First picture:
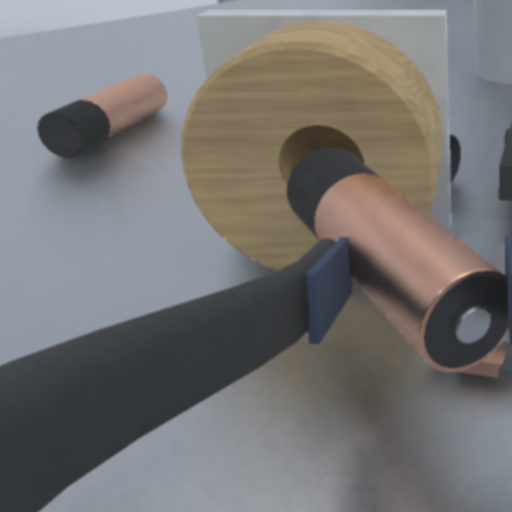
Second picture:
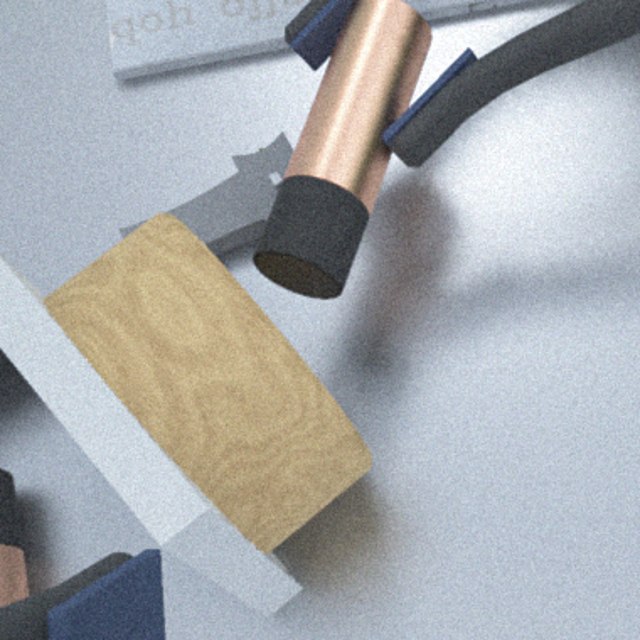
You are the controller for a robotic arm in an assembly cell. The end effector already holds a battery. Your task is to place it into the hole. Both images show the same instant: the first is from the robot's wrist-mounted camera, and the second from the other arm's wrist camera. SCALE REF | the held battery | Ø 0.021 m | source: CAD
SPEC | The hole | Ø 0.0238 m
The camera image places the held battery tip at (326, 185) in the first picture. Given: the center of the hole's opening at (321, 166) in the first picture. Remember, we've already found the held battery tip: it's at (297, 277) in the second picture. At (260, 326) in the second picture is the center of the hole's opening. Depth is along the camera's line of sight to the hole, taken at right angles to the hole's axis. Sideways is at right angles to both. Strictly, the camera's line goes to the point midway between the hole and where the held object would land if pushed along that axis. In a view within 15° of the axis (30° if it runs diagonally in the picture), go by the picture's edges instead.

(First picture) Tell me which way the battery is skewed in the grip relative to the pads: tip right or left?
left
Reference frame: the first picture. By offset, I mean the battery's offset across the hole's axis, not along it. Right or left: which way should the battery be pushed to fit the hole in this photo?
It should be pushed to the left.
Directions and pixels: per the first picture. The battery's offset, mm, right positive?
3.5 mm
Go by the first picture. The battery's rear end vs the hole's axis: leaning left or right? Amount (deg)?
right, 28°
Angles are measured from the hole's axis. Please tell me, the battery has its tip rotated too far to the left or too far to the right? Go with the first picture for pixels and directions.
Too far to the left.
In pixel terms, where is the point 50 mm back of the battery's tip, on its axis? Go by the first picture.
(418, 272)
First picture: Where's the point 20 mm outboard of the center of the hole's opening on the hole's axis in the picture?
(304, 196)
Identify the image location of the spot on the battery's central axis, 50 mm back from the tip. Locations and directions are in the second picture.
(366, 92)
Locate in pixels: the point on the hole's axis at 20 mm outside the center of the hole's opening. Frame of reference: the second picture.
(331, 271)
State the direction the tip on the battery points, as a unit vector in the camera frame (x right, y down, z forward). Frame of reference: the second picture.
[-0.26, 0.92, -0.28]
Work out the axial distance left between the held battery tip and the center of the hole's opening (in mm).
13.5 mm
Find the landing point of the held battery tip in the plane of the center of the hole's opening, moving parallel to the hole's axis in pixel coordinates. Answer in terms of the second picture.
(249, 314)
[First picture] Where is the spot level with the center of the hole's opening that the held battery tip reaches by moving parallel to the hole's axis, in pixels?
(336, 166)
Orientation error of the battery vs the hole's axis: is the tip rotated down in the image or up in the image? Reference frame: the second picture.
down
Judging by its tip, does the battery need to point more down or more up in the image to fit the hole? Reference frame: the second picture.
up
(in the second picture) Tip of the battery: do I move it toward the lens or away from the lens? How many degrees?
Away from the lens, 18°
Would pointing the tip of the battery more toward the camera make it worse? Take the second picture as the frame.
Yes
